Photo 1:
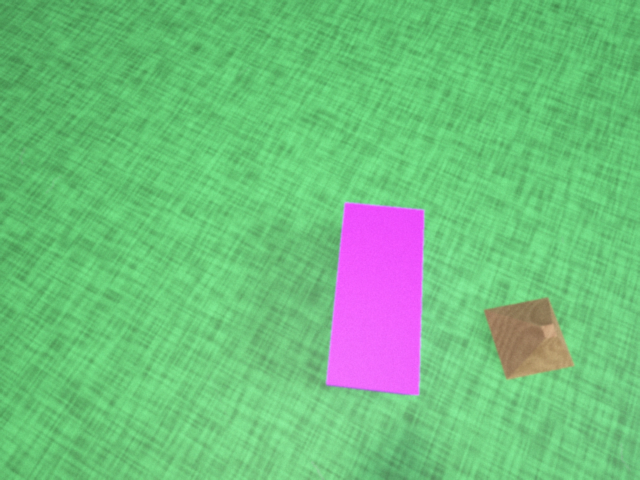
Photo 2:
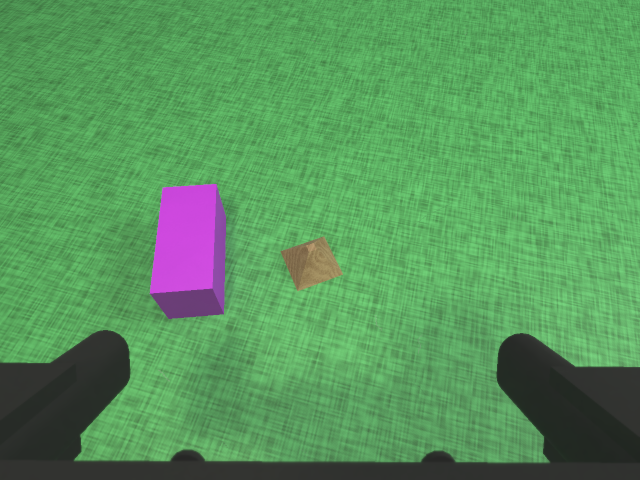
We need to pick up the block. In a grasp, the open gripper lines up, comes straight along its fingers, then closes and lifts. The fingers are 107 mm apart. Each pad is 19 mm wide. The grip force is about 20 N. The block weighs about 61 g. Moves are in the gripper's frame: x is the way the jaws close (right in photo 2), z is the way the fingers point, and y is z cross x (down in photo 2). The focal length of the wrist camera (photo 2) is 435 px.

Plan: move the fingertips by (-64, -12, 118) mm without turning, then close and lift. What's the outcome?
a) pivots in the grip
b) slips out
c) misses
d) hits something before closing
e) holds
e

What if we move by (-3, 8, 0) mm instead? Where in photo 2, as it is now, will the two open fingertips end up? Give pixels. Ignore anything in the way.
(123, 386) and (484, 389)

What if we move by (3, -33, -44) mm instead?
(38, 285) and (618, 290)

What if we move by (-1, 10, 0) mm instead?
(128, 393) and (488, 395)

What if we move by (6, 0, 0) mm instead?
(151, 360) and (514, 362)
